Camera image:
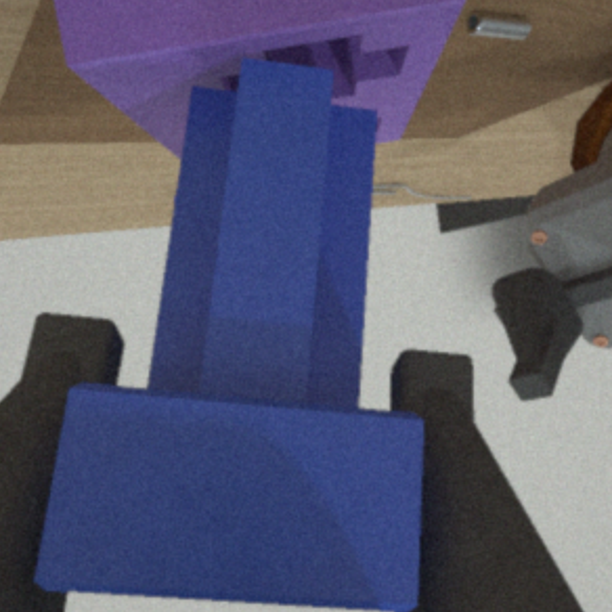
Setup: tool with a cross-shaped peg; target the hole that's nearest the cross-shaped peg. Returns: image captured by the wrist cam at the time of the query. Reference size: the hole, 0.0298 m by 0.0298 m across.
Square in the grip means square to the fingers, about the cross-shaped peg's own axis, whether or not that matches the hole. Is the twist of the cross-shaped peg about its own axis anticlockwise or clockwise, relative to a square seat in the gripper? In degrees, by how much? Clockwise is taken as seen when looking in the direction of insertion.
0.0°

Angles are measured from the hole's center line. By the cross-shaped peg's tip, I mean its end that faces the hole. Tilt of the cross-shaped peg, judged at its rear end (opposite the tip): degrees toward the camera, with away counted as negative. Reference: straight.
21.4°

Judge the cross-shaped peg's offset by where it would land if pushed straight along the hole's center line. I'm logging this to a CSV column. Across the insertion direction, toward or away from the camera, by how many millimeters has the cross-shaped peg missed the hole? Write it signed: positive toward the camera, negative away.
2.3

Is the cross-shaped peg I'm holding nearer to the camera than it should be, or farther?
It's nearer than it should be.

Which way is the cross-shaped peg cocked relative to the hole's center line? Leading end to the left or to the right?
Right

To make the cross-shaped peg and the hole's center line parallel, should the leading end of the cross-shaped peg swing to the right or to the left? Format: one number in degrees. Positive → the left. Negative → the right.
12.8

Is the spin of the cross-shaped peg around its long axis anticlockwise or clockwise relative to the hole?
Clockwise

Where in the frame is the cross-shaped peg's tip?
(284, 123)

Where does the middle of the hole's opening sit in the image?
(315, 76)

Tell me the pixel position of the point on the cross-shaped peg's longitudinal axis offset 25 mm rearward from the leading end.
(269, 265)

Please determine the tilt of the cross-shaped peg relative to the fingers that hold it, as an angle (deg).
6.6

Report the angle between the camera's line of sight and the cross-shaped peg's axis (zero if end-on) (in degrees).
56.0

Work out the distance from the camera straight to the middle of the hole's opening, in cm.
11.6 cm

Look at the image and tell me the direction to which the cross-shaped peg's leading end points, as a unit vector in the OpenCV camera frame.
[0.07, -0.96, 0.26]

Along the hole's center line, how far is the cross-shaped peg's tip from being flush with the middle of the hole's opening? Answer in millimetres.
7.2 mm

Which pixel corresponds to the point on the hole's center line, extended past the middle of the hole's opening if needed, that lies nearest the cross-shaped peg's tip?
(322, 120)

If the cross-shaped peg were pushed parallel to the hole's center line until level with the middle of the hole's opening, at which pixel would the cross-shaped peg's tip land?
(276, 78)
